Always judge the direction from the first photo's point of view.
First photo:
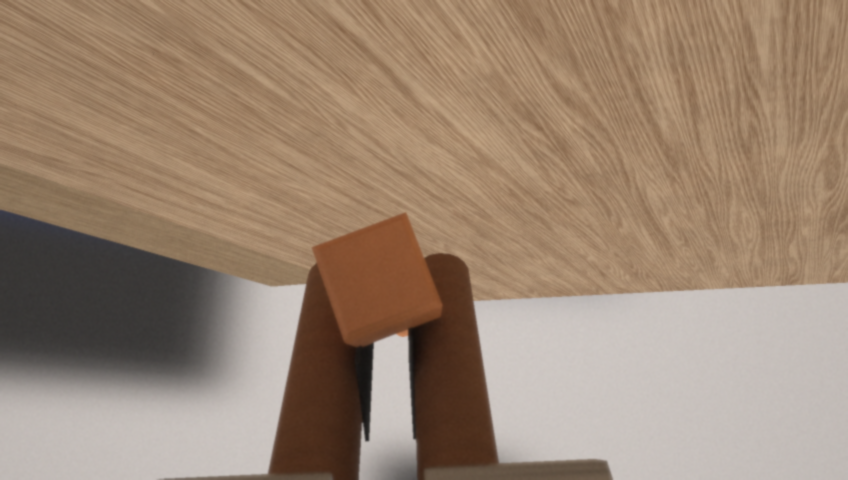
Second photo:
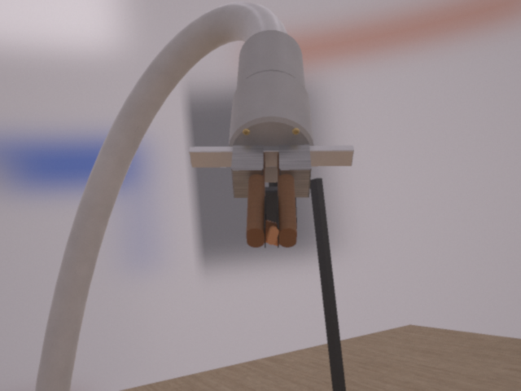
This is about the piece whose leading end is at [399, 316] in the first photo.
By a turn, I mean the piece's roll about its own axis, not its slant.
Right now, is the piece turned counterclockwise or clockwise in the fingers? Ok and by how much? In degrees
18 degrees counterclockwise
